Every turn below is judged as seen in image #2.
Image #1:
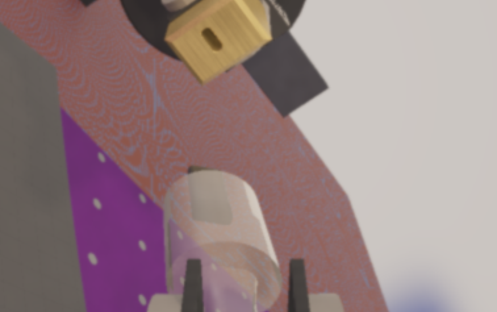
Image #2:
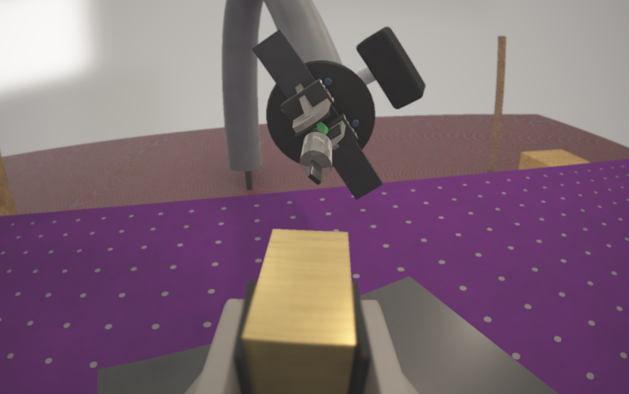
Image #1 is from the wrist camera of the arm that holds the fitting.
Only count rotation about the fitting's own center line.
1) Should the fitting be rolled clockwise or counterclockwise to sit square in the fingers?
clockwise
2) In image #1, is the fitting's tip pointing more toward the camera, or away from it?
away
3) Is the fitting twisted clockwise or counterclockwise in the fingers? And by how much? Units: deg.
counterclockwise, 14 degrees
